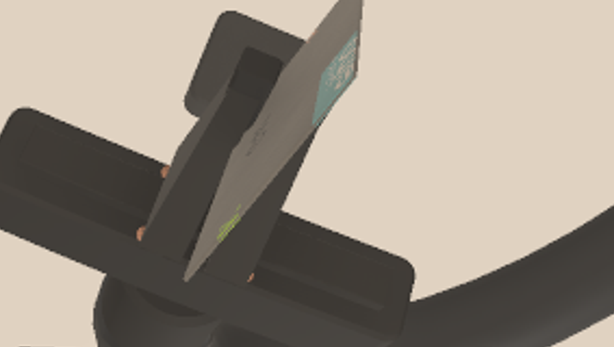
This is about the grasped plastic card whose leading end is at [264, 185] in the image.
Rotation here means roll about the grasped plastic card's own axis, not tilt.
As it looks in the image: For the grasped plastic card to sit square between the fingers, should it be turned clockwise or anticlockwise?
Anticlockwise
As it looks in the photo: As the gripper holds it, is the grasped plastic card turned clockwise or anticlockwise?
Clockwise
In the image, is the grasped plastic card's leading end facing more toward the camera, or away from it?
Toward
